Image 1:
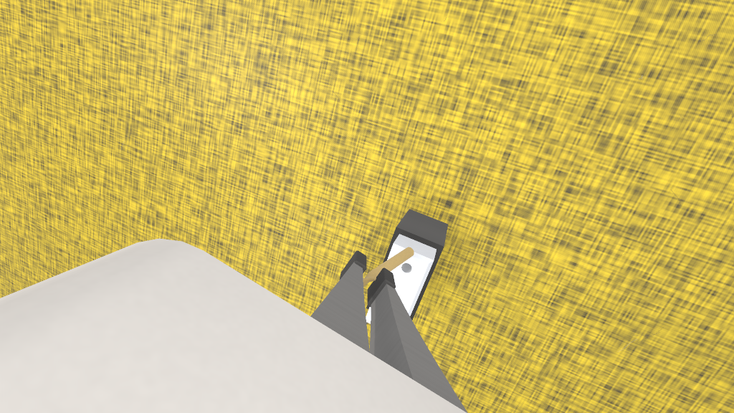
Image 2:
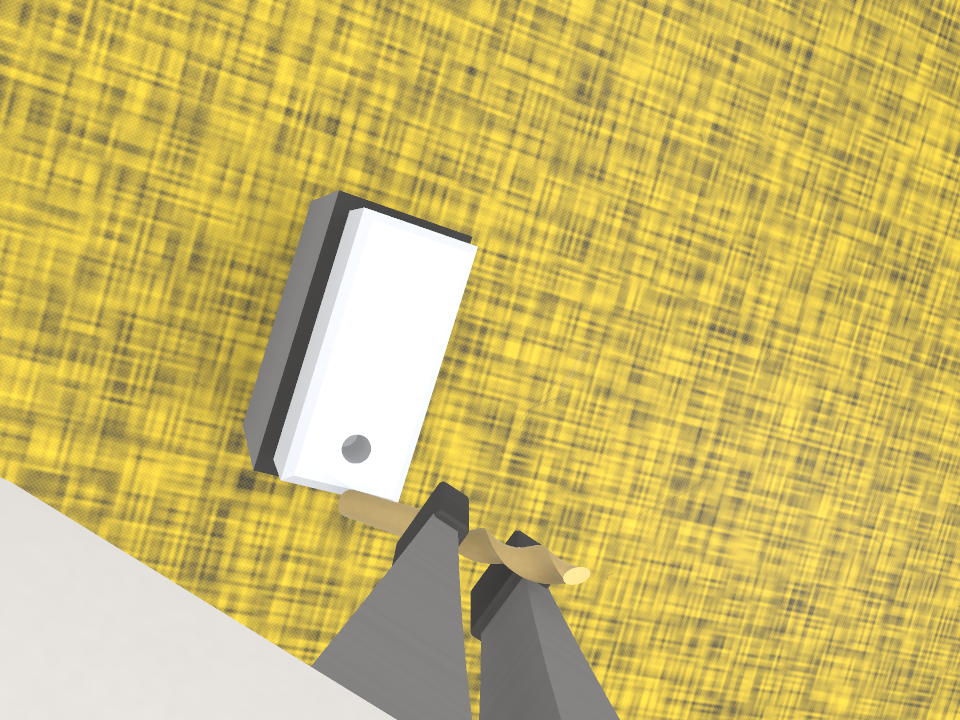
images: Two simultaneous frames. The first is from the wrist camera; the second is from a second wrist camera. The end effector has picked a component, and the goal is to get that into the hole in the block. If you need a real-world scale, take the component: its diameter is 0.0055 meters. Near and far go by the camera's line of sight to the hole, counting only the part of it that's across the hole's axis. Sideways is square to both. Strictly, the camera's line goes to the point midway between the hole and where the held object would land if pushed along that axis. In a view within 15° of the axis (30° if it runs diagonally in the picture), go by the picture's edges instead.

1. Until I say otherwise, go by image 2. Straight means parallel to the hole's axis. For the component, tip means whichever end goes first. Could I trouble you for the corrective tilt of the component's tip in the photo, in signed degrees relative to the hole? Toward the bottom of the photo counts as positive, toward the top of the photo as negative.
-4°

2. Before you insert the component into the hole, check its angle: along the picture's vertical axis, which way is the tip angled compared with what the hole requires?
Down

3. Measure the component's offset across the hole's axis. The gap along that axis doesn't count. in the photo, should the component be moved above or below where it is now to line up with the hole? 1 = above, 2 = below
1

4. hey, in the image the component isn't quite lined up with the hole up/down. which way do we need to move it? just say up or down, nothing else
up

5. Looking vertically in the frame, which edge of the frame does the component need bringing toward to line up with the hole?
The top edge

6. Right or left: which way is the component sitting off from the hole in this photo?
left

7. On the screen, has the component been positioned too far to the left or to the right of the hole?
It has been positioned too far to the left.

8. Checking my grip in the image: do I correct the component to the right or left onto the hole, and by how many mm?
Right, 1.8 mm

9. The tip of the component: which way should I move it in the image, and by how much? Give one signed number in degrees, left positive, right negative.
-22°

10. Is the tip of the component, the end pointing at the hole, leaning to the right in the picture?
No
